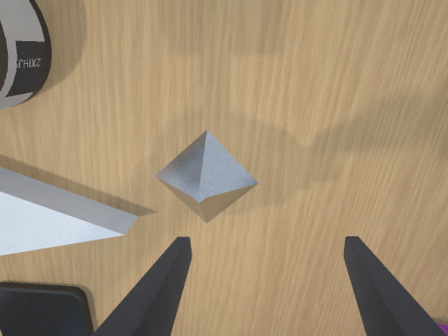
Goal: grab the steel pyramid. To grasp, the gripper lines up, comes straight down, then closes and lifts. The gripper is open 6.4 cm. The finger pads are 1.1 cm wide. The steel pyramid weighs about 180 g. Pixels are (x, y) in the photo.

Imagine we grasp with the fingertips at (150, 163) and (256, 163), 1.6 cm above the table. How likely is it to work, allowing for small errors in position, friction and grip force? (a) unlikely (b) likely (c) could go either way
a
